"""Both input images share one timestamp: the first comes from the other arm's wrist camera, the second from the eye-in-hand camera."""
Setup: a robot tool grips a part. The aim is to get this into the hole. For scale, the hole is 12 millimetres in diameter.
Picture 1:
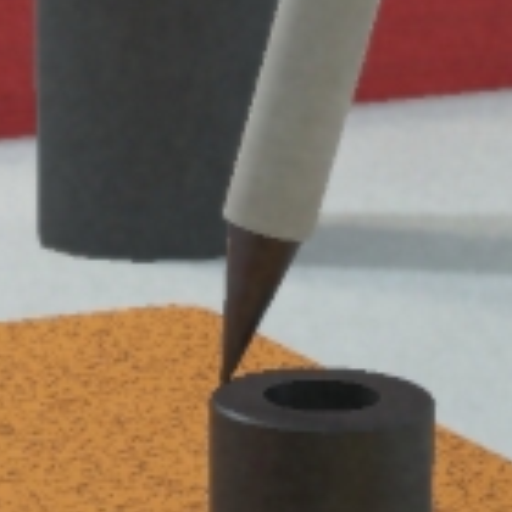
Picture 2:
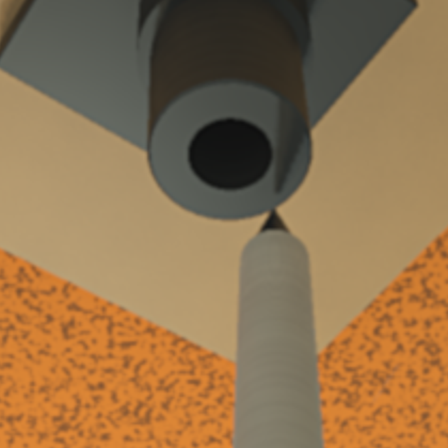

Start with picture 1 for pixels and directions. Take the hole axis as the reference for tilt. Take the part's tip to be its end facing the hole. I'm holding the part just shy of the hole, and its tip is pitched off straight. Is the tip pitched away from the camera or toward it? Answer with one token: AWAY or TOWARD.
AWAY
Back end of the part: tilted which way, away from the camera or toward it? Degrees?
Toward the camera, 3°
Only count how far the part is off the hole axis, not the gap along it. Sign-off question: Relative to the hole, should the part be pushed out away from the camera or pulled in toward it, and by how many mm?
Out away from the camera, 2.7 mm
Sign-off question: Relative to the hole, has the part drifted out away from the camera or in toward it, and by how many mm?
In toward the camera, 2.7 mm
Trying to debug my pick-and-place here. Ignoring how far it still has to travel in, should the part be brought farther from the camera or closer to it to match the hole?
Farther
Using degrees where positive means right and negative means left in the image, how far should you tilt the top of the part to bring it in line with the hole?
-14°
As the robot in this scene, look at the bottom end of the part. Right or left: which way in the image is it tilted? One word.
left
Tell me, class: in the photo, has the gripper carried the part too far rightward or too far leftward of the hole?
It has carried it too far leftward.
